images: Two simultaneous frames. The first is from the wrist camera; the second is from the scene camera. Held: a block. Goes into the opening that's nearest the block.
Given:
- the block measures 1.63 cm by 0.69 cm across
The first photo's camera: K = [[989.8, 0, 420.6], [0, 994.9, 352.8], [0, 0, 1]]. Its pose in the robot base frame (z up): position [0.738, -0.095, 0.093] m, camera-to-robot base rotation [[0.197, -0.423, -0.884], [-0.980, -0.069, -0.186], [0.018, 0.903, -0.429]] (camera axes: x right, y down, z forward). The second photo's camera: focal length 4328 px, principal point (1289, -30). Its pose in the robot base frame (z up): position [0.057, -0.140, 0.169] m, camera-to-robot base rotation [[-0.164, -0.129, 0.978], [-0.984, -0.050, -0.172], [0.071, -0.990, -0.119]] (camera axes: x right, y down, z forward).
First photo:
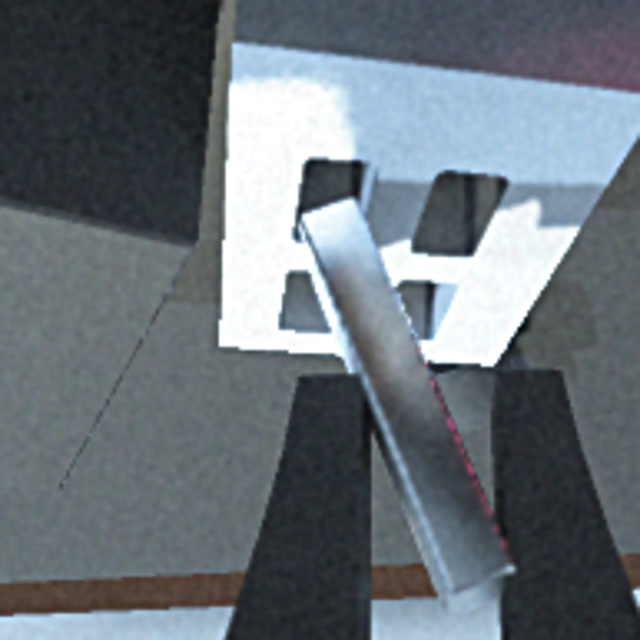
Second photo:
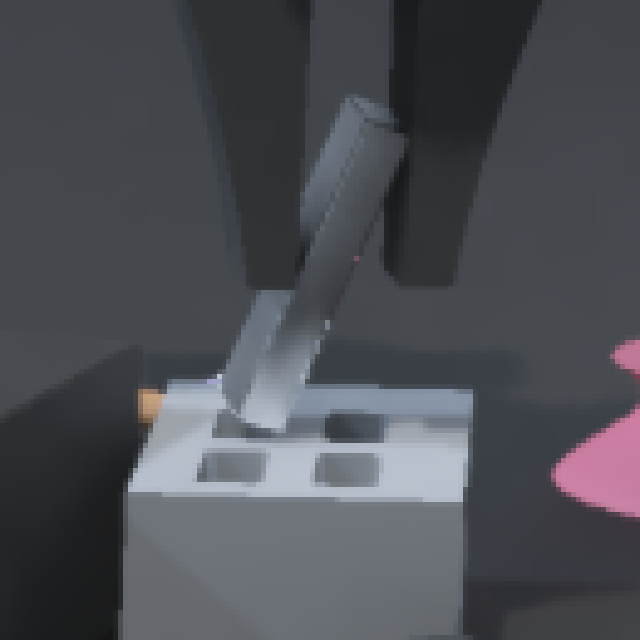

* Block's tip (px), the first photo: (333, 241)
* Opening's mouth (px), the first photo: (333, 205)
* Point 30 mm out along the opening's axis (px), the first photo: (327, 456)
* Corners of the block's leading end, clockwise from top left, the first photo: (296, 214), (356, 194), (365, 265), (312, 283)
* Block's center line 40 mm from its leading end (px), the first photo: (467, 564)
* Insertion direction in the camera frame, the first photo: [-0.02, -0.90, 0.43]
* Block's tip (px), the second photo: (249, 409)
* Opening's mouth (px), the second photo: (246, 423)
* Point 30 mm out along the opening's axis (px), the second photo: (256, 204)
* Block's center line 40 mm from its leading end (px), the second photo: (370, 137)
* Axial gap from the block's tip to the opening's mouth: 3 mm
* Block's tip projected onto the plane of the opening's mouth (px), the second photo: (248, 429)
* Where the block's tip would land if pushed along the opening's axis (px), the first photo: (333, 221)
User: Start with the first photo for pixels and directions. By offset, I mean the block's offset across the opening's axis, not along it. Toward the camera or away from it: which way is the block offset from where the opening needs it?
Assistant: Away
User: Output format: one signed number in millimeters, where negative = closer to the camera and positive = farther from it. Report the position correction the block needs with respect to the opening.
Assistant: -3
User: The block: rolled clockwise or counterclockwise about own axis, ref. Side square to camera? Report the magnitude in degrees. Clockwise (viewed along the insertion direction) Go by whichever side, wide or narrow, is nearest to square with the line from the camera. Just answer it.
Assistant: Clockwise, 6.1 degrees
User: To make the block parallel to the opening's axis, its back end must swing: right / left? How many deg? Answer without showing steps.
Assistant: Left, 20.9 degrees
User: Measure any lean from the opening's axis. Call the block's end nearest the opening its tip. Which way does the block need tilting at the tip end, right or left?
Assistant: Right
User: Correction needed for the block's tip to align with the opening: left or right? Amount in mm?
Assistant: 0 mm
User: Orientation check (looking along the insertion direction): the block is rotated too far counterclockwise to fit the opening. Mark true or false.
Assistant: True
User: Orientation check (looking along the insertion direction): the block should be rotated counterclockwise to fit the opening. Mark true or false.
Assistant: False
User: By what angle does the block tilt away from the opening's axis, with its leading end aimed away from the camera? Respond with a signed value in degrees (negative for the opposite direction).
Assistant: -0.3
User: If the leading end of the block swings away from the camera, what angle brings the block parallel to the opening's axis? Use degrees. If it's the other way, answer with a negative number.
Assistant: 0.3
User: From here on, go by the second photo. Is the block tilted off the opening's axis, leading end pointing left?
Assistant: Yes
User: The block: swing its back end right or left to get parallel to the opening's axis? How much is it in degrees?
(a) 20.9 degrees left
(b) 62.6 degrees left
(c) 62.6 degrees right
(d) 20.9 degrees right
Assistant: a
